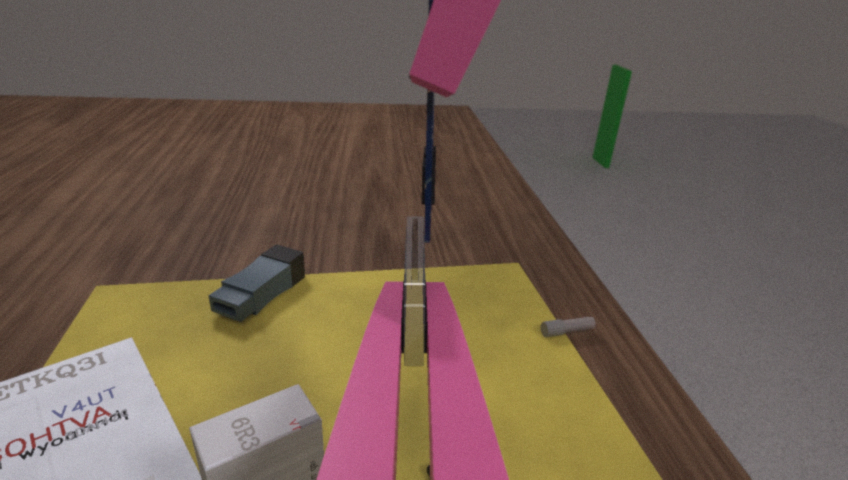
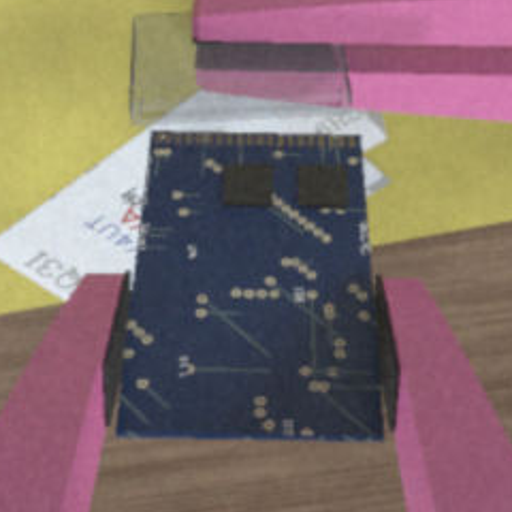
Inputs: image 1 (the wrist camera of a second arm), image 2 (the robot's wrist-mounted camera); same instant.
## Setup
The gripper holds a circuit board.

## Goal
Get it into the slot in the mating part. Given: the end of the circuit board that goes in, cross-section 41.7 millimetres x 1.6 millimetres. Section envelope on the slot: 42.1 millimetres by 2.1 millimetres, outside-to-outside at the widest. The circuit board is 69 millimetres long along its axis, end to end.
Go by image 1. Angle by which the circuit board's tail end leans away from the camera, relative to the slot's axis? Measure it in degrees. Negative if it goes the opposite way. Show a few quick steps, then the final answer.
Tip at (428, 215)
50 mm back along its center line: (432, 44)
If it were straight, that would be at (432, 45)
The difference has a component of 1.5 px farther from the camera
At about 0.48 px/mm, that's 1.5 / 0.48 = 3.1 mm
Its tail end leans asin(3.1 / 50) = 4° that way, so its tip points closer to the camera
=> +4
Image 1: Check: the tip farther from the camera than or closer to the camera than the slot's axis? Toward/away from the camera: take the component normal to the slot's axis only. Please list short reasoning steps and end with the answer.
Image 1: tip at (428, 215), slot at (414, 245)
Image 2: tip at (256, 134), slot at (241, 110)
Let g be the gap along the axis, d the offset away from image 1's camera, and s the offset to the right in image 1
s ≈ 4.3 mm
In image 1 it looks 9.5 mm out along the axis: 0.88 g + 0.47 d - 0.01 s = 9.5
In image 2 it looks 2.6 mm across the axis (right is positive): -1.0 d + 0.02 s = 2.6
Solving: g = 12.2 mm, d = -2.5 mm
=> Closer
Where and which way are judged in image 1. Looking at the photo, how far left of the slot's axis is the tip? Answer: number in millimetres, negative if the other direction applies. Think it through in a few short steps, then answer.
Tip at (428, 215), slot at (414, 245)
Gap along the axis ≈ 12.2 mm
Pushed straight in, it lands at (427, 249)
Its miss has a component of 13.0 px right
Scale that way ≈ 3.06 px/mm
Offset = 13.0 / 3.06 = 4.2 mm
=> -4.2
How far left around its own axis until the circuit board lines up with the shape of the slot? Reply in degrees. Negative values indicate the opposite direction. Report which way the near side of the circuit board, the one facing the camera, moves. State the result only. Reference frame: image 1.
-2
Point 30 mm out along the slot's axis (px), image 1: (415, 158)
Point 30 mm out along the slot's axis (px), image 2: (247, 215)
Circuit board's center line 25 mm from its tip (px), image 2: (254, 227)
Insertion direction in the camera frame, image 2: [-0.06, -0.71, 0.70]
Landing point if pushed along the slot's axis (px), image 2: (253, 94)
